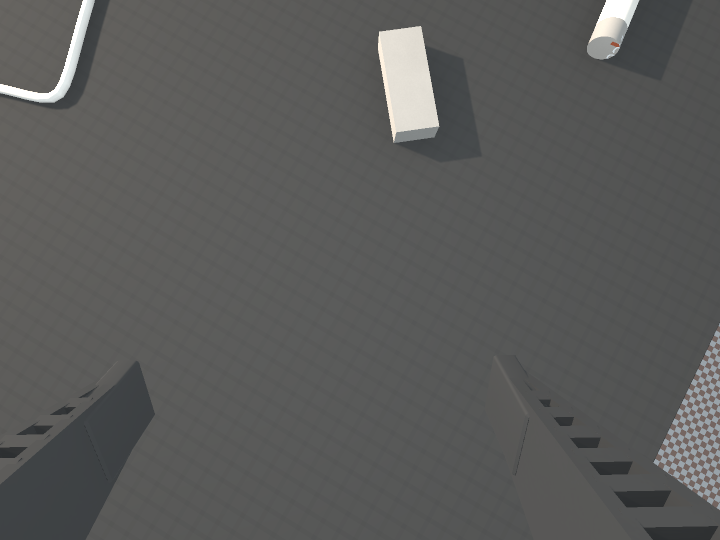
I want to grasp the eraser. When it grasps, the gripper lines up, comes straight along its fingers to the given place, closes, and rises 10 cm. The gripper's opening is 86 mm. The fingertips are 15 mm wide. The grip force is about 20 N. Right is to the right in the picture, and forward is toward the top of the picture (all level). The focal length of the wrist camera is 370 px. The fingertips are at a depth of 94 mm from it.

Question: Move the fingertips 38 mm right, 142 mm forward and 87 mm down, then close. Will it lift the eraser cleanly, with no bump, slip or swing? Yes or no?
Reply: No
